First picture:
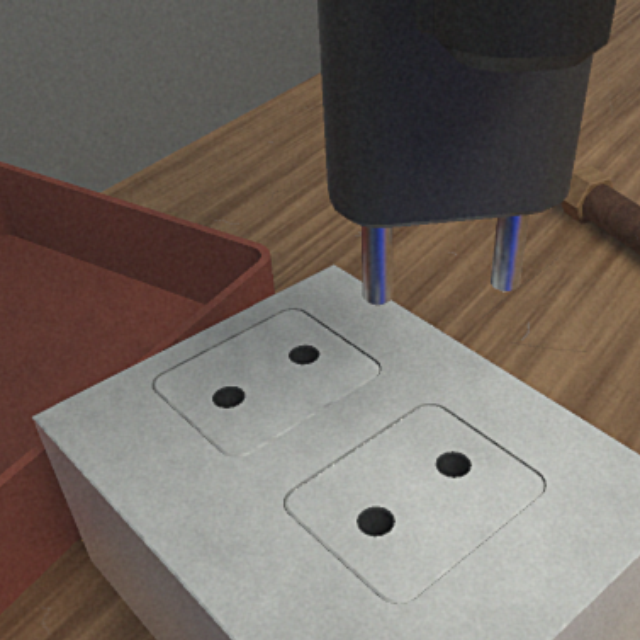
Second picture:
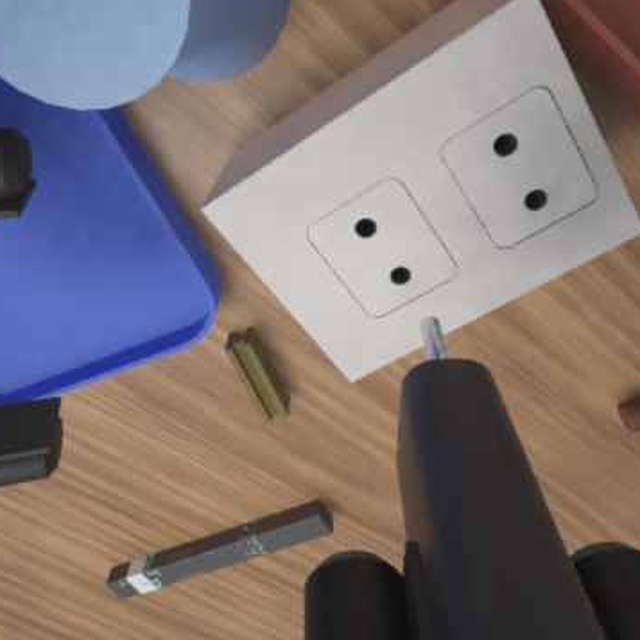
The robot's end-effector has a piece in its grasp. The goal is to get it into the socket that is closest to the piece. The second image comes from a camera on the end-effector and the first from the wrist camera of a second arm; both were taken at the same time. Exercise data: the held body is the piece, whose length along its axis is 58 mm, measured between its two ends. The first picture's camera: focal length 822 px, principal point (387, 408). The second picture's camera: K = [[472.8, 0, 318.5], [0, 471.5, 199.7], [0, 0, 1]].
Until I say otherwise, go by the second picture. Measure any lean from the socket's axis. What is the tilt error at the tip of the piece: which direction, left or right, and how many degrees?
Right, 2°

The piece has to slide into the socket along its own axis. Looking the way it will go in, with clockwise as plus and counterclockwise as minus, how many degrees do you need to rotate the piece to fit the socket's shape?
-33°

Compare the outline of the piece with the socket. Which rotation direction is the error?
Clockwise

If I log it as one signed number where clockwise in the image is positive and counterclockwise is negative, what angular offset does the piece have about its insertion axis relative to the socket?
33°

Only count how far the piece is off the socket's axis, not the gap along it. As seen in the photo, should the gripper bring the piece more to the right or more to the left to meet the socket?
It should bring it more to the left.

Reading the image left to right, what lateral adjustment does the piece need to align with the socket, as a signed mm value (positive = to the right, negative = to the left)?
-2.9 mm

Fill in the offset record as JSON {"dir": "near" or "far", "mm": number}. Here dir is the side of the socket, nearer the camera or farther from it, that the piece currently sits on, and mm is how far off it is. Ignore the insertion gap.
{"dir": "far", "mm": 4.9}

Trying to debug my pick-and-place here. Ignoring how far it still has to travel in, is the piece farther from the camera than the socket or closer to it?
Farther
